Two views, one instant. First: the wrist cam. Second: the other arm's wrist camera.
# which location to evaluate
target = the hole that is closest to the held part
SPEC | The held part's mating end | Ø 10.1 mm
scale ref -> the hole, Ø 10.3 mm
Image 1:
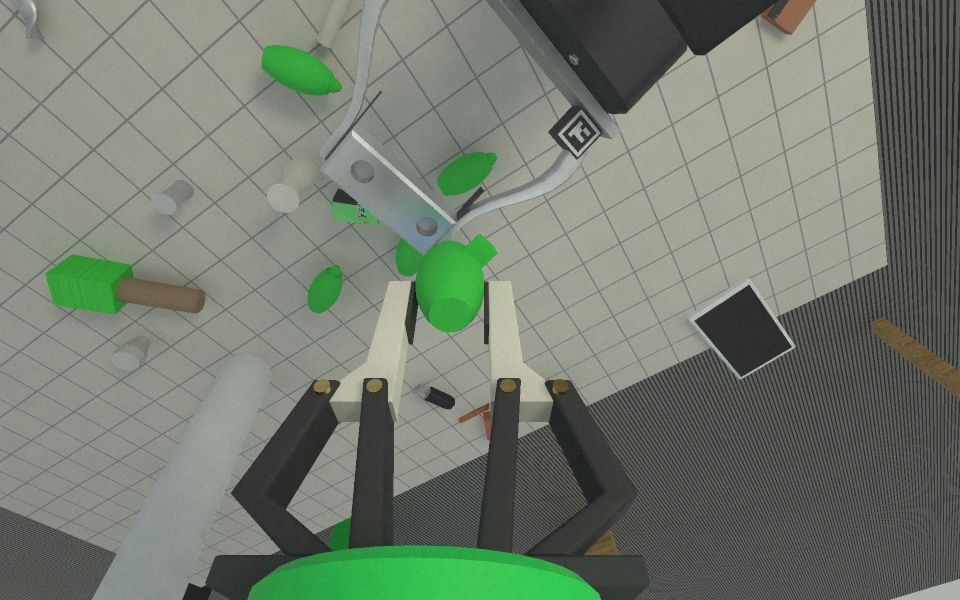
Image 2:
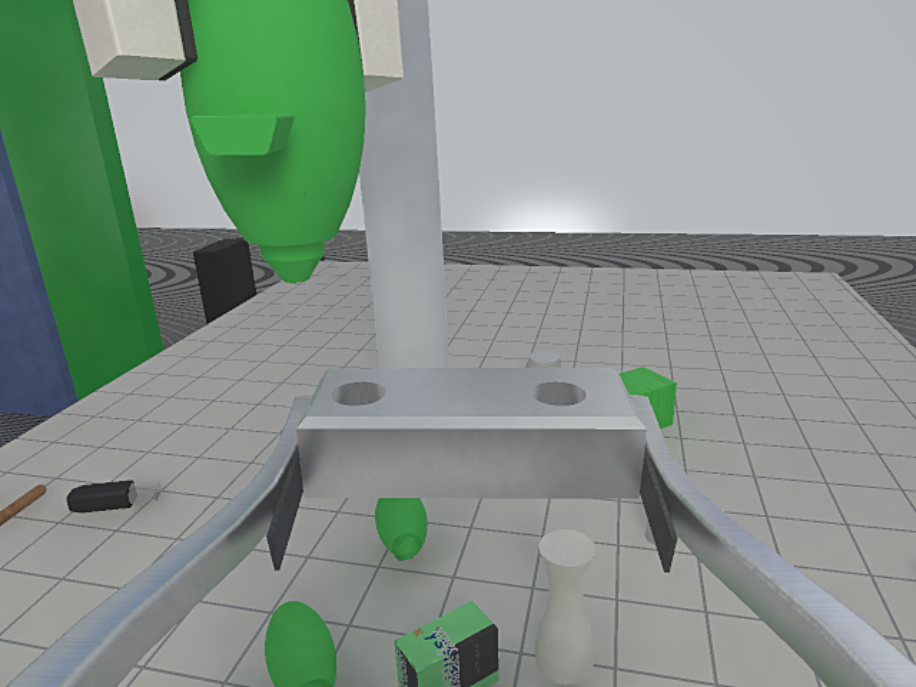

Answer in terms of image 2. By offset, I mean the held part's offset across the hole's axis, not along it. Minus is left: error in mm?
-9.1 mm
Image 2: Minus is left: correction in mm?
9.1 mm
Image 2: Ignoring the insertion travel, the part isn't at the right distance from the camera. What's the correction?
Move it farther from the camera.
